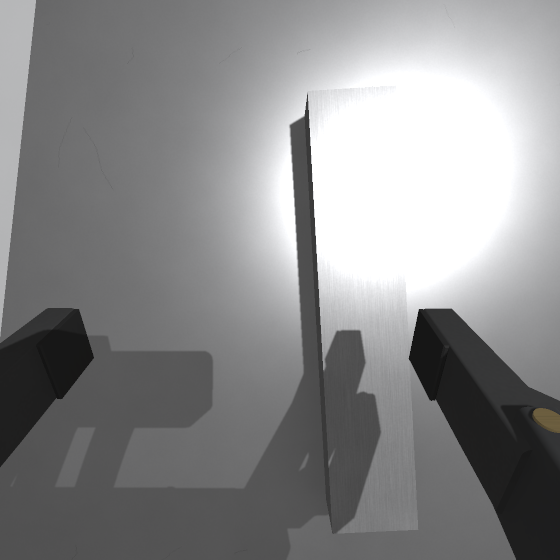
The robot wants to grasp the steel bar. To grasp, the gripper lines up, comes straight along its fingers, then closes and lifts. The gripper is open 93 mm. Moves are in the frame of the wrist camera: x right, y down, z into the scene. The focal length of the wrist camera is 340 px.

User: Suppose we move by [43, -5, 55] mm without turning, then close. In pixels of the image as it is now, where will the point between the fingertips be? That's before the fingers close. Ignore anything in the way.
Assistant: [356, 303]

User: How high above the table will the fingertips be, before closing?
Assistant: 10 mm

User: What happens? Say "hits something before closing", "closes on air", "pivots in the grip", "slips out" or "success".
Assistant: success
